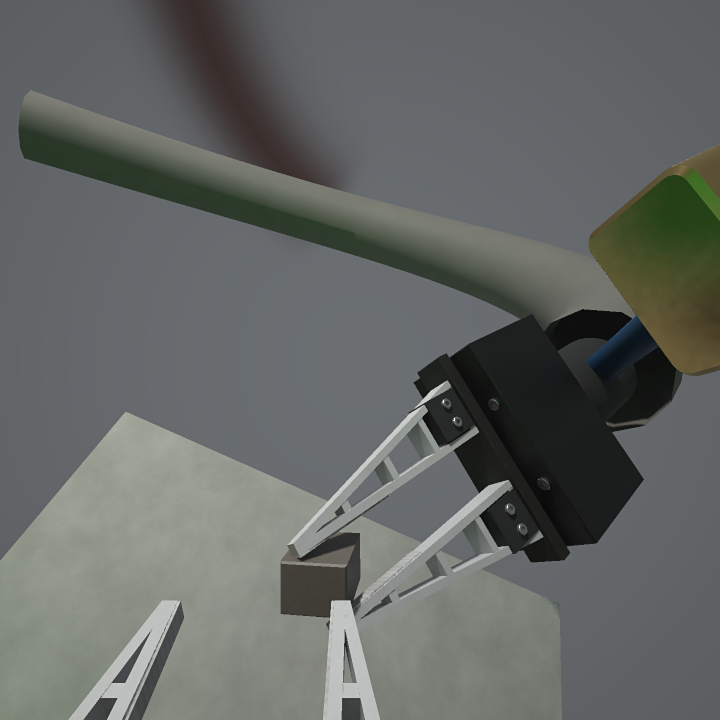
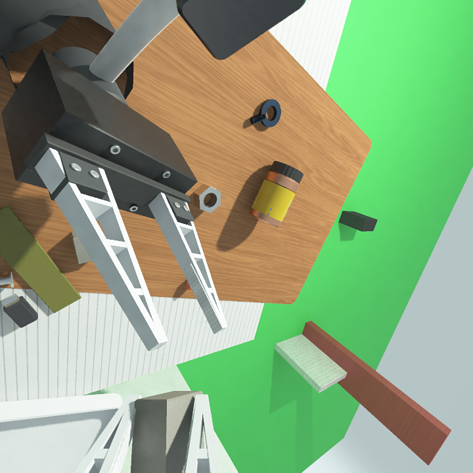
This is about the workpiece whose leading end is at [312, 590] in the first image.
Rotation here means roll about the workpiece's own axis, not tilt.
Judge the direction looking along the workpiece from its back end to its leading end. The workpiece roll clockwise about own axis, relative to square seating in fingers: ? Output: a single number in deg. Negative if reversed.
-30.0
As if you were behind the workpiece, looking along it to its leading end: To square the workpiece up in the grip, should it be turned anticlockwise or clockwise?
clockwise
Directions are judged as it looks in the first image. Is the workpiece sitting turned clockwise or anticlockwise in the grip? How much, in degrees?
clockwise, 30.0°
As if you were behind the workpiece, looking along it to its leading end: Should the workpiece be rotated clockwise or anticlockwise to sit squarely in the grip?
clockwise
